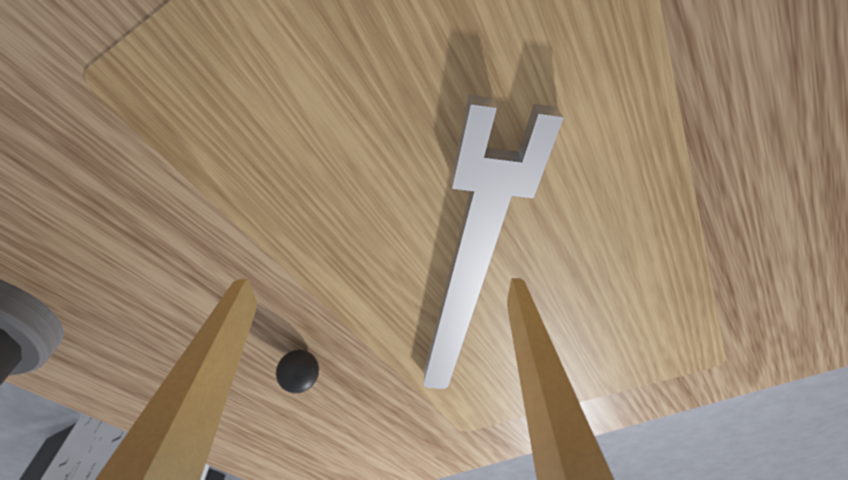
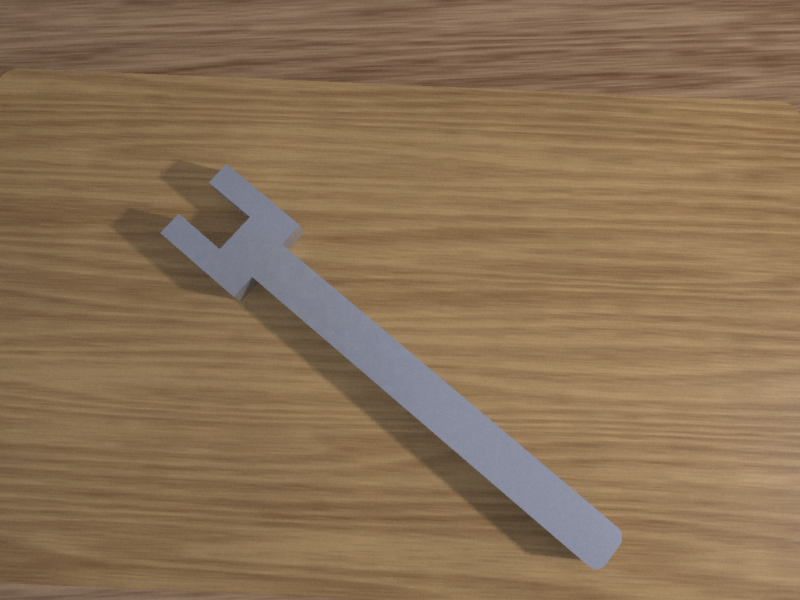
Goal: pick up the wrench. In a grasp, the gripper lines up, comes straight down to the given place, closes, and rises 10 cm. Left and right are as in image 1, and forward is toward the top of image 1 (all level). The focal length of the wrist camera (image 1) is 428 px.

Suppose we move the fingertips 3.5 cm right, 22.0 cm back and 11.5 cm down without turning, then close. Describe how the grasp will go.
It swings in the fingers, since they grip too far from its center of mass.

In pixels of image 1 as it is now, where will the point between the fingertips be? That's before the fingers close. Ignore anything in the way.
(455, 374)

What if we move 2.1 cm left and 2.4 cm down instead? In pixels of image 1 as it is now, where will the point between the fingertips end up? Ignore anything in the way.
(311, 228)

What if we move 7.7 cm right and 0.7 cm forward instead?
(715, 269)

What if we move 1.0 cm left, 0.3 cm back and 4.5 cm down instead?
(359, 193)

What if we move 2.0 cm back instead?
(385, 340)
